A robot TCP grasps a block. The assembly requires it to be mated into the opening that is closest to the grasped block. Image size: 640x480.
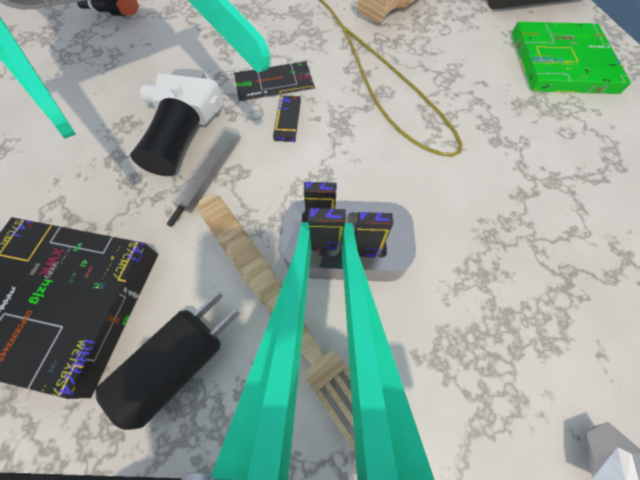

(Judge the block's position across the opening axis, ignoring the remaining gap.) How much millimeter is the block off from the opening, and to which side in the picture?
3.6 mm to the right
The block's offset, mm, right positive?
3.6 mm
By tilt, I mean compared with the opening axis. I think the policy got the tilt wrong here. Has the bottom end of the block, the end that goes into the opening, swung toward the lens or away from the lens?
away
